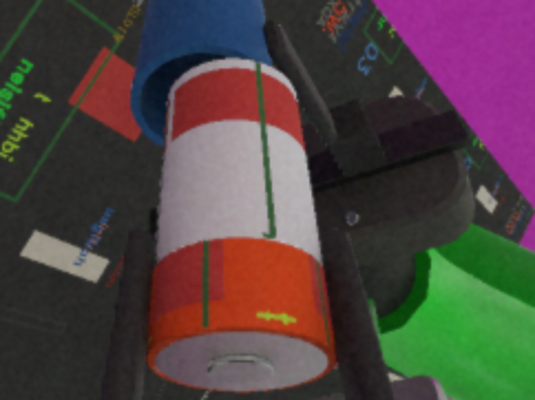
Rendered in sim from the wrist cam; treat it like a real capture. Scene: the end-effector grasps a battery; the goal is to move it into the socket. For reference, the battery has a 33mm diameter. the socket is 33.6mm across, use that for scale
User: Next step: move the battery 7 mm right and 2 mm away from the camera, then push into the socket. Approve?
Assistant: Not yet. That move goes the wrong way. Tilt the battery's back end 7° towards the camera, pivoting on its tip. Shift the battery 7 mm left and 2 mm away from the camera. Then push it straight in.
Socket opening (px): (203, 105)
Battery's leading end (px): (231, 105)
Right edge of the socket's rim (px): (267, 104)
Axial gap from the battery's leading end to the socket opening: 2 mm
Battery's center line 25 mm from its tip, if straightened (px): (235, 180)
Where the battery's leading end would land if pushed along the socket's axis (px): (231, 100)
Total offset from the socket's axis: 7 mm
